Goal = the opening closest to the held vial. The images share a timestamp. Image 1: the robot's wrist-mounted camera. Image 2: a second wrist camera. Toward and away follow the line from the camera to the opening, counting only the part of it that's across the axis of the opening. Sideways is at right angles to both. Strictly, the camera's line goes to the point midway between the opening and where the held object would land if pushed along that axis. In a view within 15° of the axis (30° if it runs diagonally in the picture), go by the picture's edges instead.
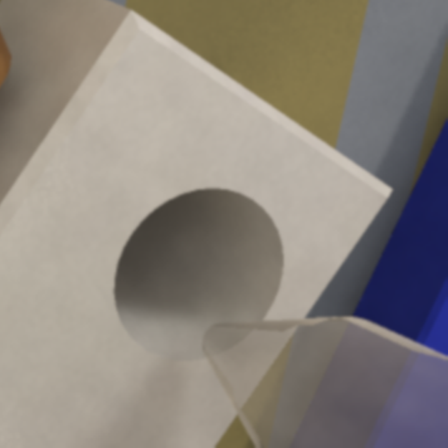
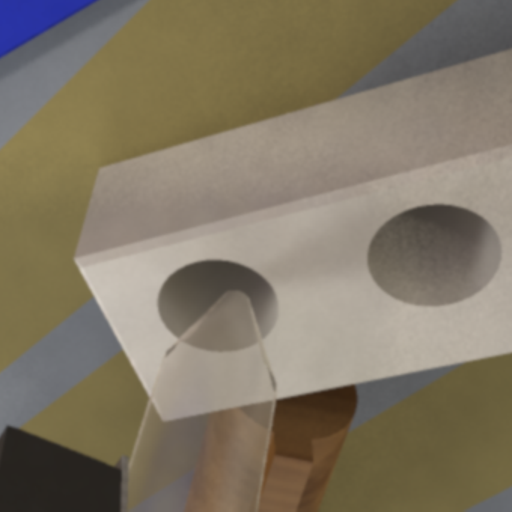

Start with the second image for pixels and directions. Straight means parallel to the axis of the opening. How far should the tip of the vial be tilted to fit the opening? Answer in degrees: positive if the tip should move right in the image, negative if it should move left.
-9.3°
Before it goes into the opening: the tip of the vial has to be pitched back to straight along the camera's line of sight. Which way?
Away from the lens
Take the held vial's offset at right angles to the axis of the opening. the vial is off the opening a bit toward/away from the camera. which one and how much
toward, 4.5 mm
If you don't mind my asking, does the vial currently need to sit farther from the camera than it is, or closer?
farther
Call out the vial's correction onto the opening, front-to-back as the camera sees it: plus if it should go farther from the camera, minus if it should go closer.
+4.5 mm
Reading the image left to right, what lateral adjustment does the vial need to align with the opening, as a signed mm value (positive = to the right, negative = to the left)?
-2.7 mm
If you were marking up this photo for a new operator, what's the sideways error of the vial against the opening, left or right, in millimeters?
Right, 2.7 mm
